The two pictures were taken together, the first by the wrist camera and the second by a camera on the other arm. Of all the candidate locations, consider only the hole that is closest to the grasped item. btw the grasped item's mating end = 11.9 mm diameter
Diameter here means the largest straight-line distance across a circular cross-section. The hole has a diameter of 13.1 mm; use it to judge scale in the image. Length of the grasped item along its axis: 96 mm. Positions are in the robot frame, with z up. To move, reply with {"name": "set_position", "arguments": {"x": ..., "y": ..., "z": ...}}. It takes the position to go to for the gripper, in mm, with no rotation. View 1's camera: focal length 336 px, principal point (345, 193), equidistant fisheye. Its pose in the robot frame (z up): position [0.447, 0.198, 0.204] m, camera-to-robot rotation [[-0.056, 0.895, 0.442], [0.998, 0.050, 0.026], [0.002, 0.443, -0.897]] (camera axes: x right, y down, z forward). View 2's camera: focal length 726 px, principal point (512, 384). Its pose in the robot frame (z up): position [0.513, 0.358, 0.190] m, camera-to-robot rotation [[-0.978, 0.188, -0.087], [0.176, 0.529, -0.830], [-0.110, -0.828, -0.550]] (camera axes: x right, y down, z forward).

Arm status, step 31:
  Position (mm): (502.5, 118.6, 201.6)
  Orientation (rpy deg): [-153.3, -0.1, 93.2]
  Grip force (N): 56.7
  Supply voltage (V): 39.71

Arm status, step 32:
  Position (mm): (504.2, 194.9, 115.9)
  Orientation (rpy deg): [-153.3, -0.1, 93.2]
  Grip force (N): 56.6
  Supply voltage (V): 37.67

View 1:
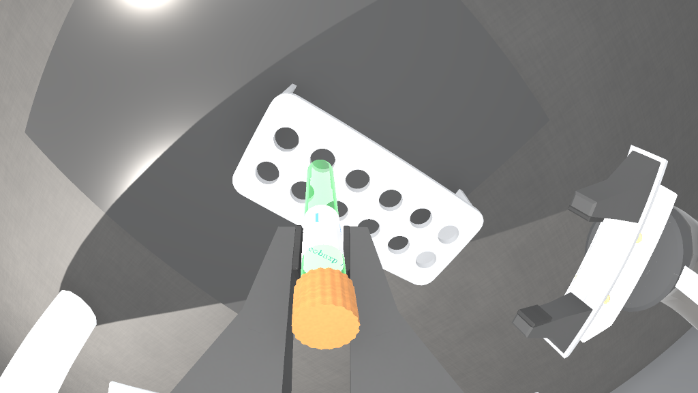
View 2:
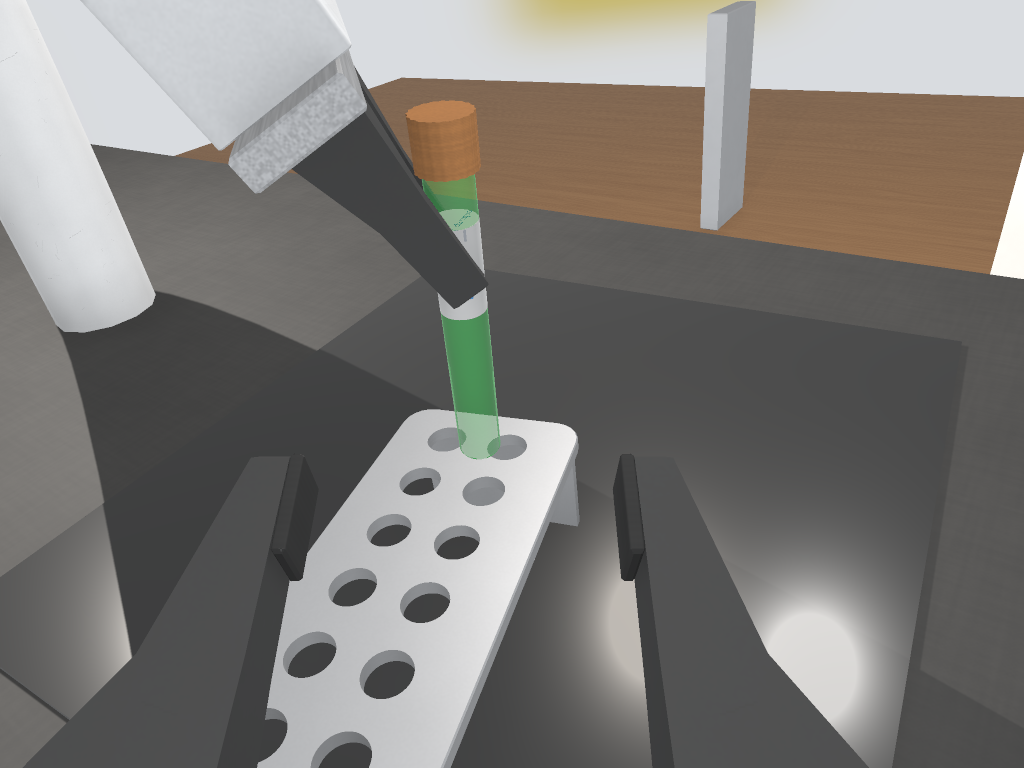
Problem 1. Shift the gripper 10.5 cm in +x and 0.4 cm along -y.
{"name": "set_position", "arguments": {"x": 609.2, "y": 190.9, "z": 115.9}}

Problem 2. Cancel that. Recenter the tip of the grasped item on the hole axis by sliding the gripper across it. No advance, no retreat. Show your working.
Now at (504.2, 194.9, 115.9)
Move by (1.3, 0.1, 0.0)
x: 504.2 + 1.3 = 505.5
y: 194.9 + 0.1 = 195.0
z: 115.9 + 0.0 = 115.9
So: {"name": "set_position", "arguments": {"x": 505.5, "y": 195.0, "z": 115.9}}
